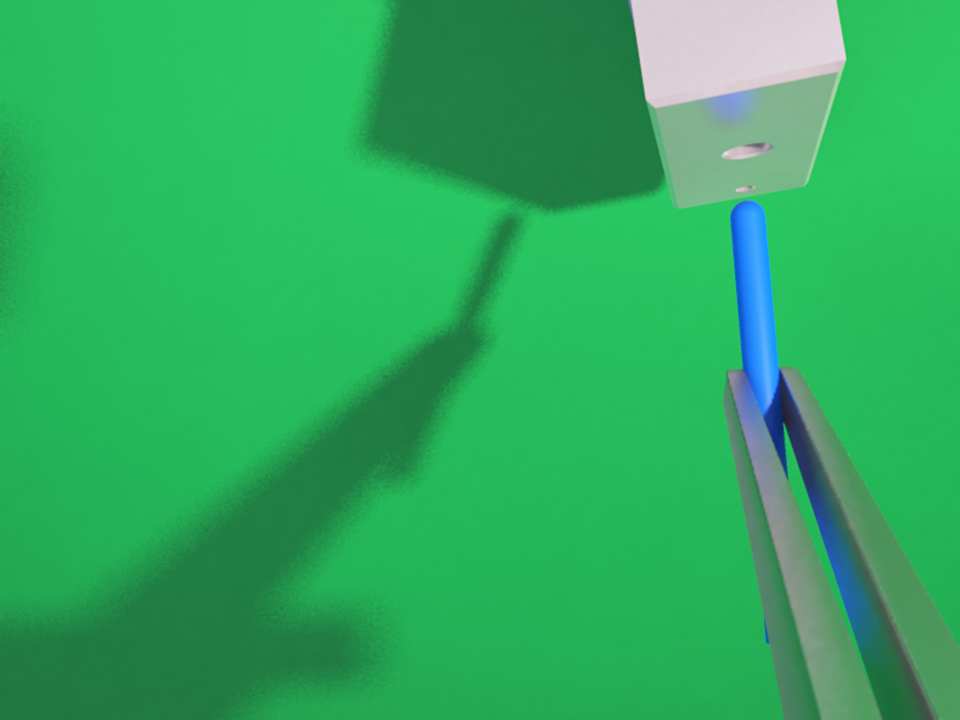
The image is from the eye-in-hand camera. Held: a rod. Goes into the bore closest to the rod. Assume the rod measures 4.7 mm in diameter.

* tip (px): (746, 201)
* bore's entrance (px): (748, 151)
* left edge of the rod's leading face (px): (738, 202)
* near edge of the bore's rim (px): (747, 145)
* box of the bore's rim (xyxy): [724, 143, 771, 158]
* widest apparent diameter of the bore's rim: 48 px
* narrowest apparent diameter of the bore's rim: 12 px
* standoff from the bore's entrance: 6 mm
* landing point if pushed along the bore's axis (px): (739, 161)
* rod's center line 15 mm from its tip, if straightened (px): (762, 307)
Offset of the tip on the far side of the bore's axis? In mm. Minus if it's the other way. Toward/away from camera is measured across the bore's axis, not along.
5
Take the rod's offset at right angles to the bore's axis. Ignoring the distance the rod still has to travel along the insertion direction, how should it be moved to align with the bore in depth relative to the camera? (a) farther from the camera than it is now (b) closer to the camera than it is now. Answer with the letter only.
b
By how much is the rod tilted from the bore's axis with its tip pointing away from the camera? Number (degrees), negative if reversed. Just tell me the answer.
3
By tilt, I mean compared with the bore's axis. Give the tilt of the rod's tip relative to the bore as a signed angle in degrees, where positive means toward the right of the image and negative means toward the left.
+4°
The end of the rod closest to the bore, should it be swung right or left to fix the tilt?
It should be swung left.
